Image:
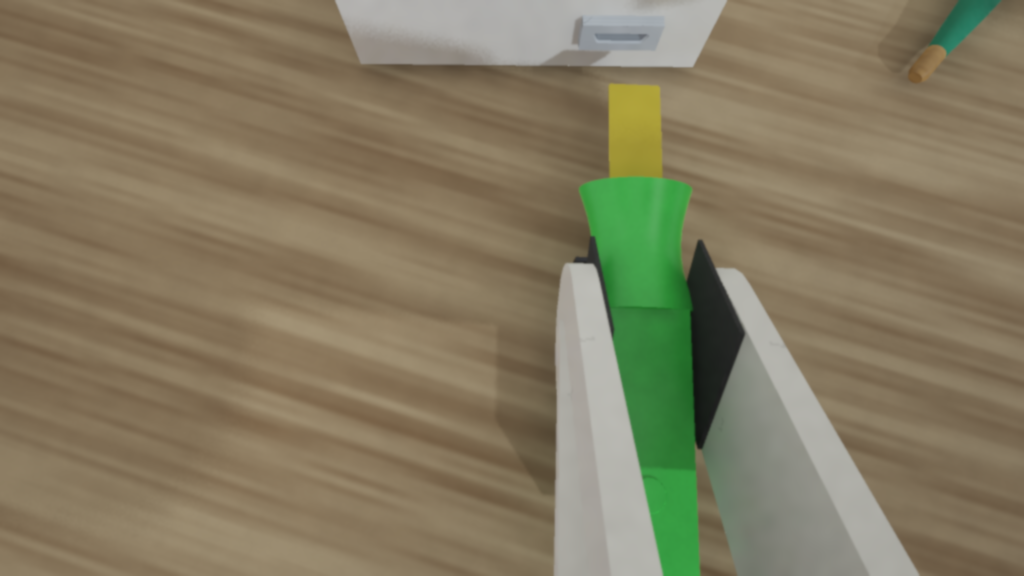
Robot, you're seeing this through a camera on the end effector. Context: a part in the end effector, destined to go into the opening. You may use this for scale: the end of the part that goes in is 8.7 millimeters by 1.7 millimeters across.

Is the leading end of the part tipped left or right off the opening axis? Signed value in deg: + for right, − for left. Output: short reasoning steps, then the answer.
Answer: Leading end at (633, 87)
50 mm back along its center line: (639, 387)
If it were straight, that would be at (645, 387)
The difference has a component of 6.8 px left
At about 6.78 px/mm, that's 6.8 / 6.78 = 1.0 mm
Its tail end leans asin(1.0 / 50) = 1° that way, so its leading end points right
Final answer: 1
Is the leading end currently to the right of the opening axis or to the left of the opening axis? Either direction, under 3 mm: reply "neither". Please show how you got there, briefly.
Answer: Leading end at (633, 87), opening at (620, 38)
Gap along the axis ≈ 9.5 mm
Pushed straight in, it lands at (631, 37)
Its miss has a component of 11.0 px right
Scale that way ≈ 5.95 px/mm
Offset = 11.0 / 5.95 = 1.8 mm
Final answer: neither
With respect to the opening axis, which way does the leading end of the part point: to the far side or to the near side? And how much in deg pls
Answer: Near side, 1 degree
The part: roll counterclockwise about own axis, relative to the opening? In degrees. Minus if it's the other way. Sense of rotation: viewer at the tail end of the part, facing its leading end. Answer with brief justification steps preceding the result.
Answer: Across its leading end, its midline runs from (609, 86) to (656, 88)
Matched to the opening, that would run from (609, 86) to (656, 87)
So it's rolled about 2° clockwise
Final answer: -2
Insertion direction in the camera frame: [0.01, -0.98, 0.22]
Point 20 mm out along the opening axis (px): (624, 145)
